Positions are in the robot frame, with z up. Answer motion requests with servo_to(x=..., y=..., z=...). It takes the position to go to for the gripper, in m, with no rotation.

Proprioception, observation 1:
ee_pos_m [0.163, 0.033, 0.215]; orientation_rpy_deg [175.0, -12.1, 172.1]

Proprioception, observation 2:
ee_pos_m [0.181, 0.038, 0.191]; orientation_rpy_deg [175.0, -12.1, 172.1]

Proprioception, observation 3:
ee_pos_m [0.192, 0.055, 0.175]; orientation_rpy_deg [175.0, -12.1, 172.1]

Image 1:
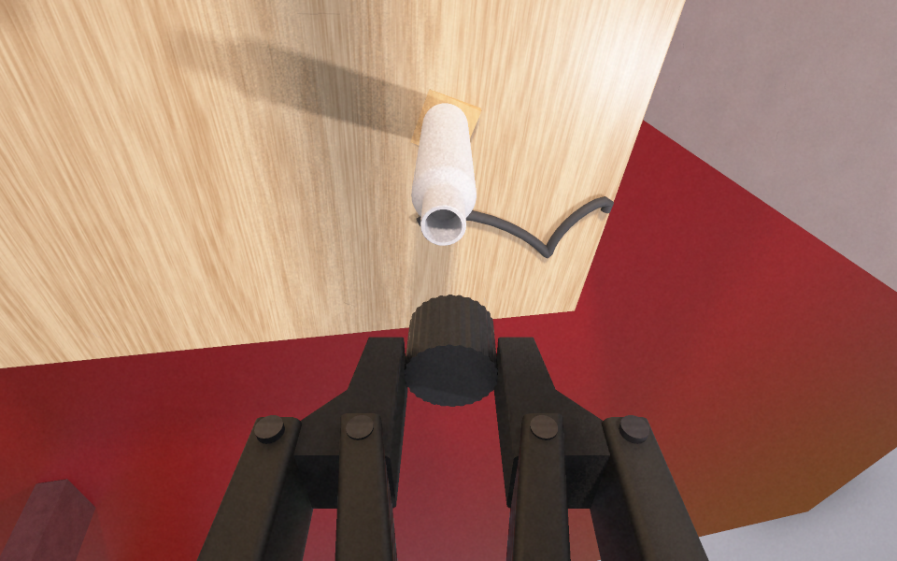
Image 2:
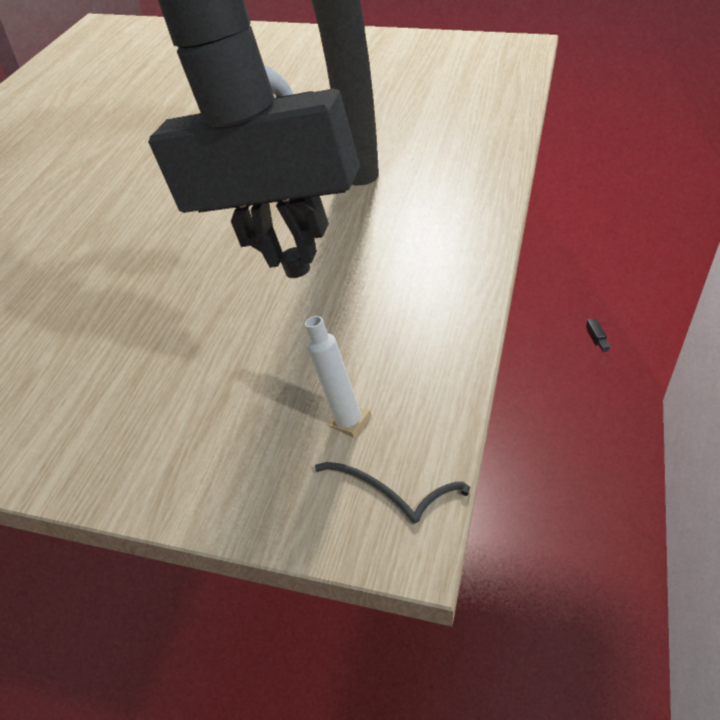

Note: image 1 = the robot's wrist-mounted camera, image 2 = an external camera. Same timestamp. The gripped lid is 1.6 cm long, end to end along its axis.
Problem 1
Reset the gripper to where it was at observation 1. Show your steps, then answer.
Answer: Now at [0.192, 0.055, 0.175]
Move by [-0.029, -0.022, 0.040]
x: 0.192 - 0.029 = 0.163
y: 0.055 - 0.022 = 0.033
z: 0.175 + 0.040 = 0.215
=> servo_to(x=0.163, y=0.033, z=0.215)
